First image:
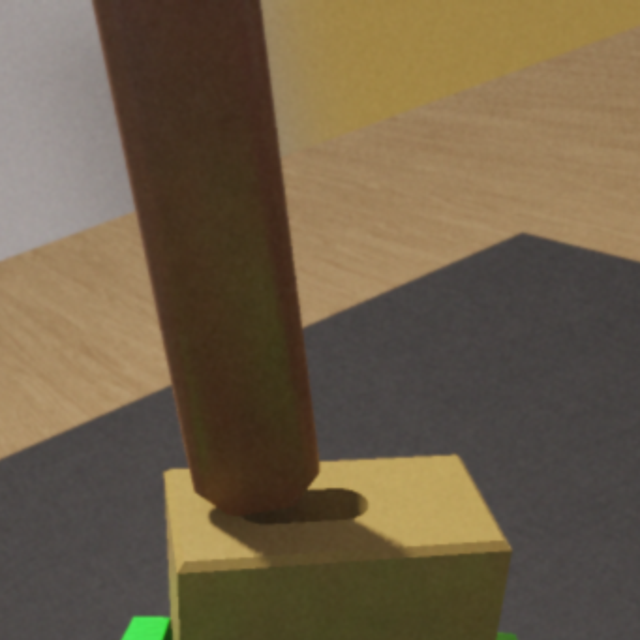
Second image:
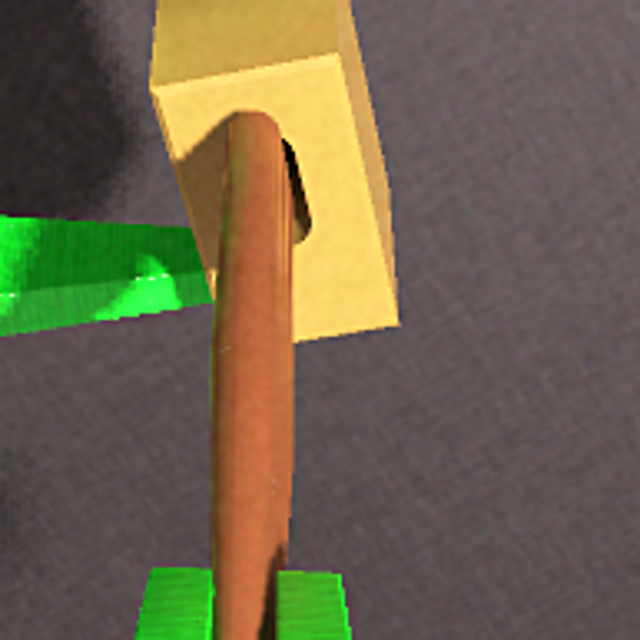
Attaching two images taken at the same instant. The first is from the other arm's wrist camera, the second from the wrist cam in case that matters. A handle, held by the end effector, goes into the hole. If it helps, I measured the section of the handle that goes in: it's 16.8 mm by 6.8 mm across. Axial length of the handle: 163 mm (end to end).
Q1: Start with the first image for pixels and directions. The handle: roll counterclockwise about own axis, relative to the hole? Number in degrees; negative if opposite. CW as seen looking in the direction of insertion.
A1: -2.5
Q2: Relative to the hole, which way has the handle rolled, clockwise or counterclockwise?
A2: Clockwise
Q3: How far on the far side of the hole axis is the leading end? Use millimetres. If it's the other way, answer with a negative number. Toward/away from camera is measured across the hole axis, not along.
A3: -1
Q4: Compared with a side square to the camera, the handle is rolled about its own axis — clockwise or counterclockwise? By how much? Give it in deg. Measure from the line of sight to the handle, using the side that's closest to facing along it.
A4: 0.1° counterclockwise
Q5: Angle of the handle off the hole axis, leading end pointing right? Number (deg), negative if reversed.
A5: 8.8
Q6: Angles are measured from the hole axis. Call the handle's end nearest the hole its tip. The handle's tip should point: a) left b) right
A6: a
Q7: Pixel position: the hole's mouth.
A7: x=302, y=505
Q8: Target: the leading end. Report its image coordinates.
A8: x=261, y=503
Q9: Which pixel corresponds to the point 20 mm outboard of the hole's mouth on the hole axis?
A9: x=308, y=369
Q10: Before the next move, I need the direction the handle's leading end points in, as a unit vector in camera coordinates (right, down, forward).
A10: [0.09, 0.81, 0.58]
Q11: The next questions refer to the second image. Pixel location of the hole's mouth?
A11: x=273, y=191
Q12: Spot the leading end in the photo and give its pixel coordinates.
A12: x=261, y=159
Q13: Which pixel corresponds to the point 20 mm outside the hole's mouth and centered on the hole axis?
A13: x=272, y=281
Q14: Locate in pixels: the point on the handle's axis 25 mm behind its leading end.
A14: x=258, y=245
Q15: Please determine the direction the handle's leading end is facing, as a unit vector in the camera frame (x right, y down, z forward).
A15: [-0.02, -0.56, 0.83]
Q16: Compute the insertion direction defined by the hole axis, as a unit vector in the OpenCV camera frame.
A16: [-0.03, -0.68, 0.73]
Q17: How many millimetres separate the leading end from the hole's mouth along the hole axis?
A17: 1 mm
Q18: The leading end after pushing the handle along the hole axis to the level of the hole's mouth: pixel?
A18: x=261, y=156
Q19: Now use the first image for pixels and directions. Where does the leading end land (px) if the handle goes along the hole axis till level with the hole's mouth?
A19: x=261, y=509
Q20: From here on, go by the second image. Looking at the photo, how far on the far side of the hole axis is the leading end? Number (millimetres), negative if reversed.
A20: -5
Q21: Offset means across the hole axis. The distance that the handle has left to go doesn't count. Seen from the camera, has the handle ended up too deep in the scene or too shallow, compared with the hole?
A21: Too shallow
